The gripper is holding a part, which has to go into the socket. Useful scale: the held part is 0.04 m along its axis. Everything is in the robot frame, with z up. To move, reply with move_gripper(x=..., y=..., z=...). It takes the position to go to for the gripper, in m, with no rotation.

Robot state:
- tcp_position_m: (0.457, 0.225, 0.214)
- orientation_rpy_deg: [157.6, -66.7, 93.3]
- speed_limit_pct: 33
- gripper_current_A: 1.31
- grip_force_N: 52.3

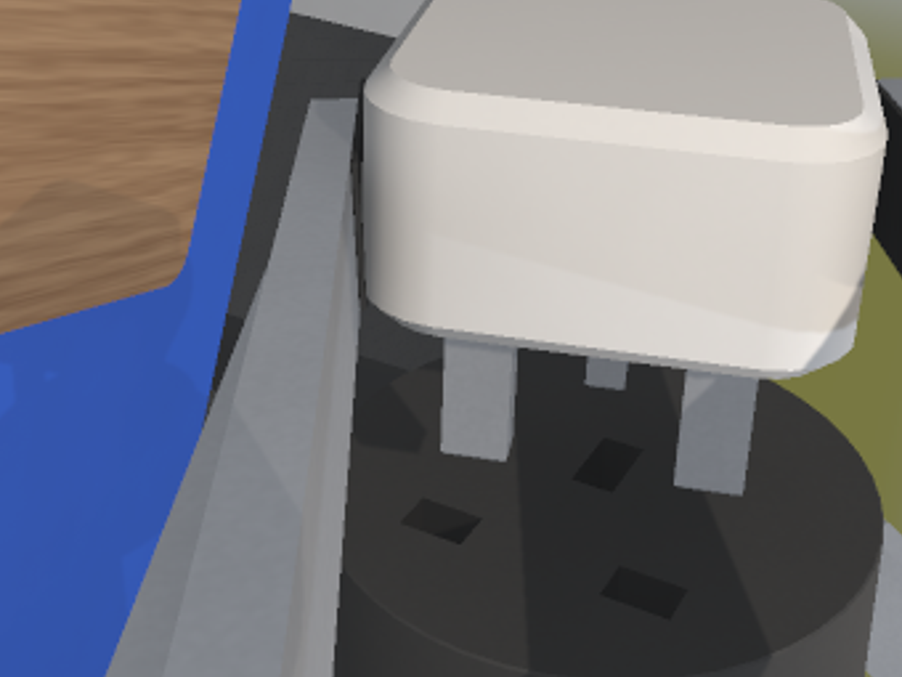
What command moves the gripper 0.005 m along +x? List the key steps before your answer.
Now at (0.457, 0.225, 0.214)
Move by (0.005, 0.000, 0.000)
x: 0.457 + 0.005 = 0.462
y: 0.225 + 0.000 = 0.225
z: 0.214 + 0.000 = 0.214
Answer: move_gripper(x=0.462, y=0.225, z=0.214)

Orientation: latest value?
[157.6, -66.7, 93.3]
